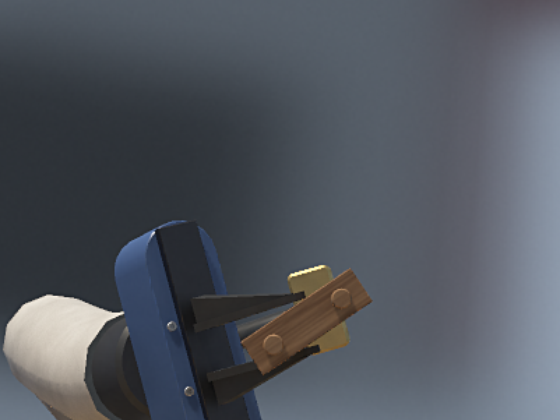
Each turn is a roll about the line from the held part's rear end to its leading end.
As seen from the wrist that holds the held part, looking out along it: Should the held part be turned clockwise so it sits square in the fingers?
No
